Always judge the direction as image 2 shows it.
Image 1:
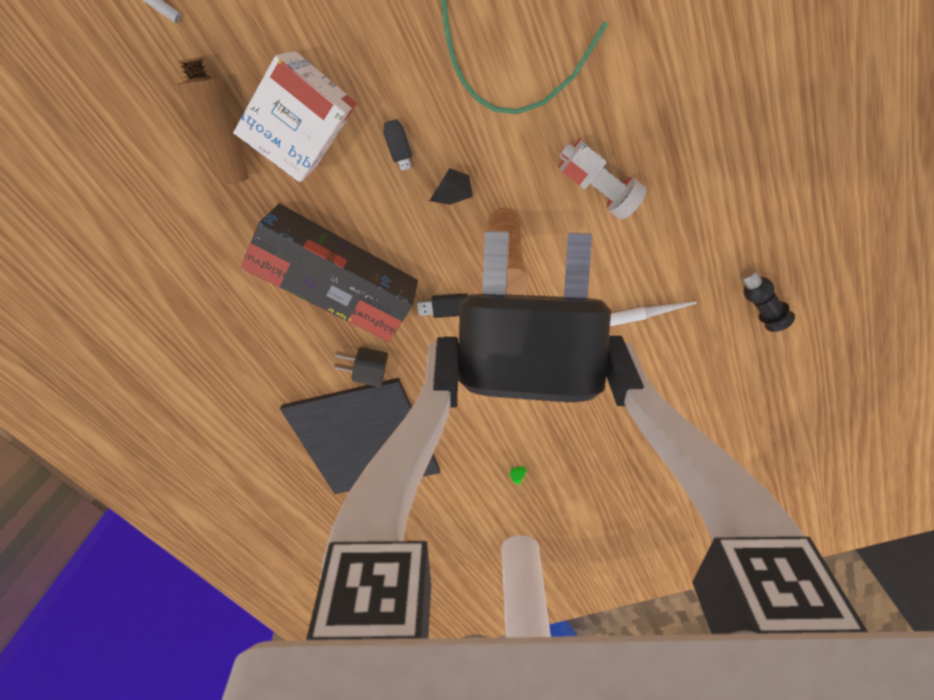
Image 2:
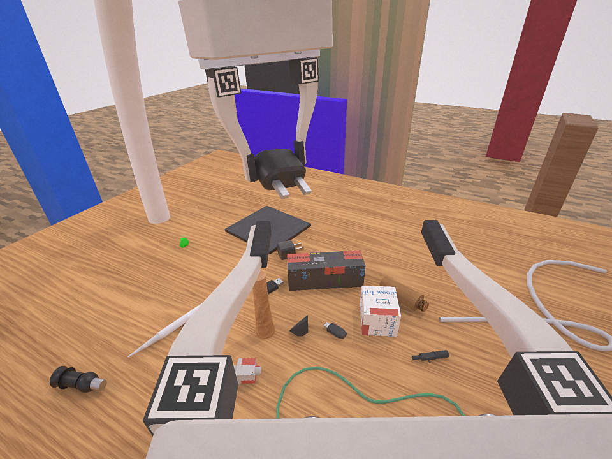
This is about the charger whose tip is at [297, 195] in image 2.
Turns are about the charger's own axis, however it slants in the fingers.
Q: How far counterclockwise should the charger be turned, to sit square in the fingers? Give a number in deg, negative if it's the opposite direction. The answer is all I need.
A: 10
